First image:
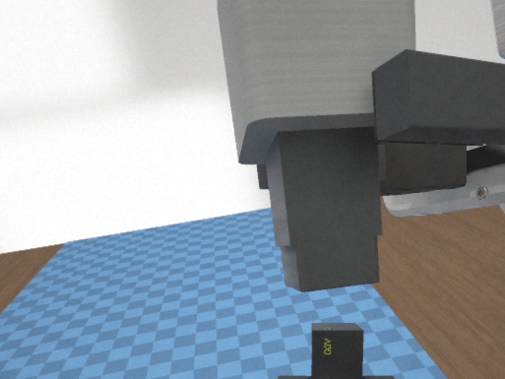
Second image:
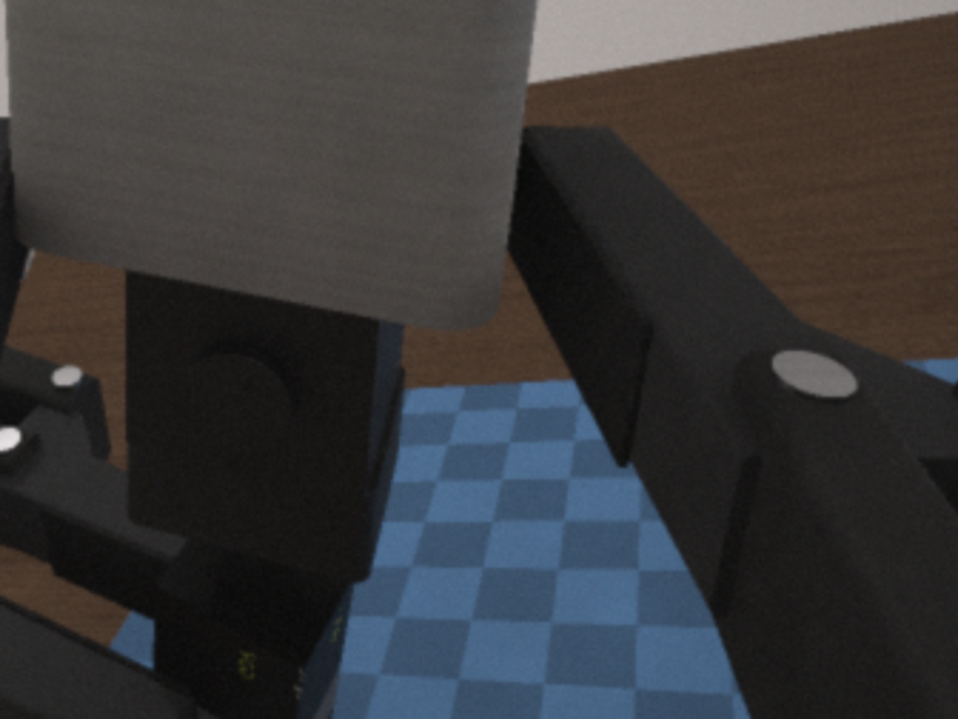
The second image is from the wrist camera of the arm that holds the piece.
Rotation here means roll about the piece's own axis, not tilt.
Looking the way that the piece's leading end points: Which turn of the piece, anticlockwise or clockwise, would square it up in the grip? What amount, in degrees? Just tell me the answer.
anticlockwise, 18°
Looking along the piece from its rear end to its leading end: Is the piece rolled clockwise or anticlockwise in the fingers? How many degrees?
clockwise, 18°
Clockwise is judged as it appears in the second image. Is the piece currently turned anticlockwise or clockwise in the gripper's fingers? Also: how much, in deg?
clockwise, 18°
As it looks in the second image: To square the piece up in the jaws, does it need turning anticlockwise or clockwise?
anticlockwise
